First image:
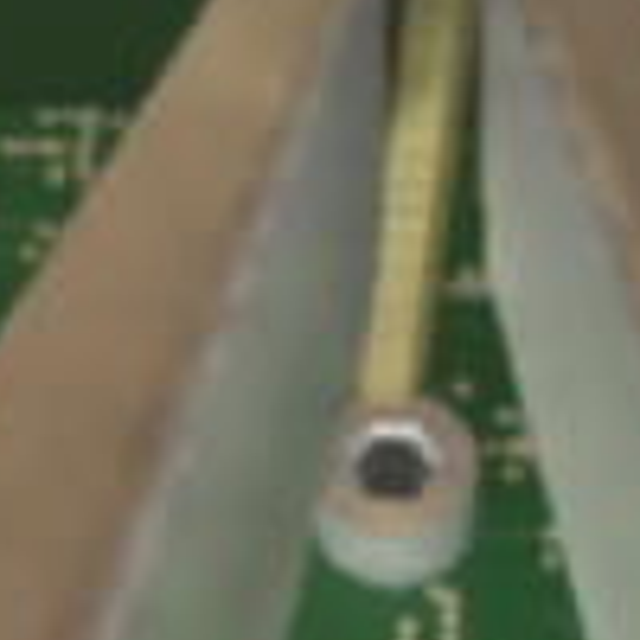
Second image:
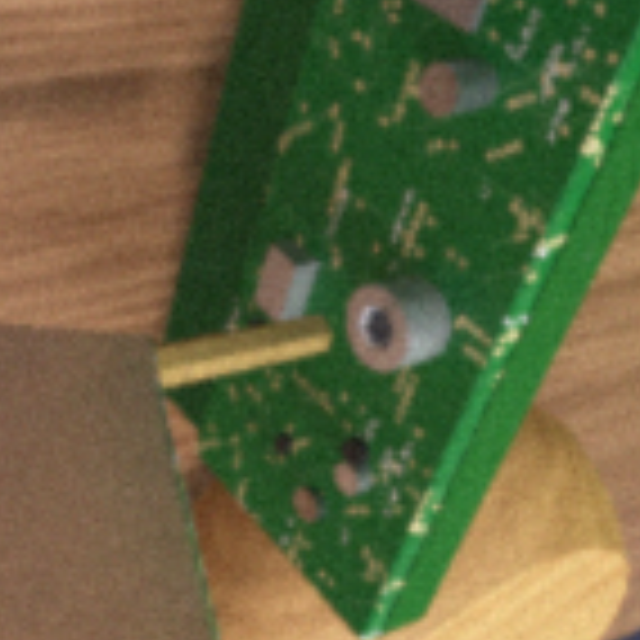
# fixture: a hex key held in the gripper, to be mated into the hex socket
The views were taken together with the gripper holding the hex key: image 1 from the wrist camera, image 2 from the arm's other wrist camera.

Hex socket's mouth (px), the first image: (392, 463)
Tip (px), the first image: (383, 374)
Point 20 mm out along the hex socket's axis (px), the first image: (387, 314)
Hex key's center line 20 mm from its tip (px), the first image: (403, 214)
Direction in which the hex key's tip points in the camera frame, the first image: [-0.10, 0.68, 0.72]
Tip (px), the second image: (319, 332)
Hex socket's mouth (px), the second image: (376, 328)
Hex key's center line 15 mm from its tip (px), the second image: (232, 350)
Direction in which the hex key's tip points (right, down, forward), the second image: [0.86, -0.18, 0.49]
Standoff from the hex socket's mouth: 7 mm
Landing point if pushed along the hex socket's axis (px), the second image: (361, 320)
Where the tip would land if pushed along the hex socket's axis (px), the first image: (385, 426)

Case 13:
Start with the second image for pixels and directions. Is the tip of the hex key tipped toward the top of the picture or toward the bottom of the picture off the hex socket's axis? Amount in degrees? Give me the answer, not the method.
Down, 3°

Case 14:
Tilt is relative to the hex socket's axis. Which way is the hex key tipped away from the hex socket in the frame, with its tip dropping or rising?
dropping

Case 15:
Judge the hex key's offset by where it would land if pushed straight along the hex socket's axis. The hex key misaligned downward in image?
No

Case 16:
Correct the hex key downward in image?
Yes

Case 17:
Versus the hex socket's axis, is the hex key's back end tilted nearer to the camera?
Yes

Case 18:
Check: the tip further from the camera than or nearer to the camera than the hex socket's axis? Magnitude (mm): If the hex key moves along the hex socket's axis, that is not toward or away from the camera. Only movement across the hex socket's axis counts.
Further, 2 mm

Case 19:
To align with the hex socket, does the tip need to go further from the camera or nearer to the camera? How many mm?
Nearer, 2 mm
